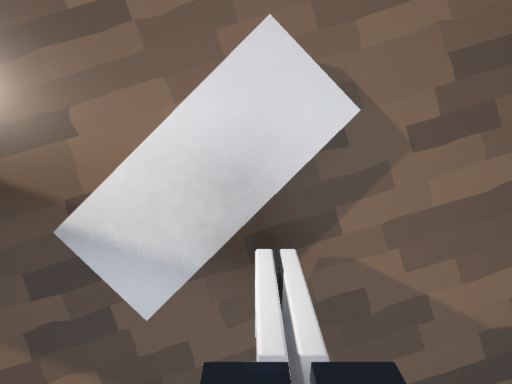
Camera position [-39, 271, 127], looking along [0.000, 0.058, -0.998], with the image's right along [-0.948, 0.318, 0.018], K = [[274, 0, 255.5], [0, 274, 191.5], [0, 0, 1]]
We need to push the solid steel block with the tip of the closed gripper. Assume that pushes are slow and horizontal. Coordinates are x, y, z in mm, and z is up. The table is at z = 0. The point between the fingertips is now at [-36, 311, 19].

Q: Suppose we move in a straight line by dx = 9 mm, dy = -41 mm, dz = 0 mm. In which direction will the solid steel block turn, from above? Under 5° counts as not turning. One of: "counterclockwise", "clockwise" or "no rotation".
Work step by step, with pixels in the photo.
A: The push goes from [274, 272] to [220, 183].
In the photo, it goes mostly up.
The center of mass is at [211, 172].
The push's line passes through the center of mass.
Pushing up, through the center of mass, slides it with almost no turn.
Answer: no rotation

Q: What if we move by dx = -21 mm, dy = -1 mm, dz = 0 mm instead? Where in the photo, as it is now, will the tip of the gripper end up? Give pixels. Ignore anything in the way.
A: [324, 254]

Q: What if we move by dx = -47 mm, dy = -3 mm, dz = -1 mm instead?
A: [380, 227]

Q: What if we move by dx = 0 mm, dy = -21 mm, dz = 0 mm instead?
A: [258, 224]
